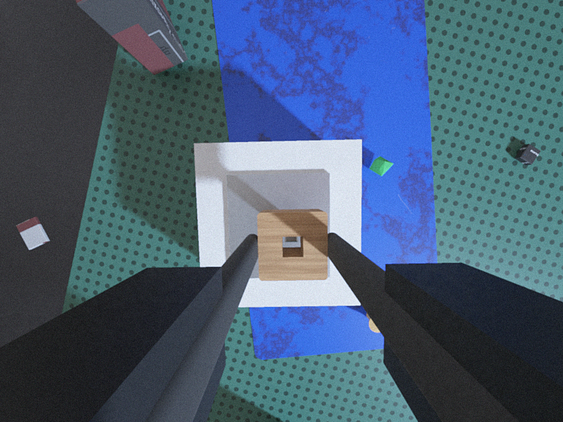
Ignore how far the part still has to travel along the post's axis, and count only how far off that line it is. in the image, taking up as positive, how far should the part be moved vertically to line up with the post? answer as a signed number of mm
+1.3 mm
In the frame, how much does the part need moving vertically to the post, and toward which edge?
1.3 mm, toward the top edge
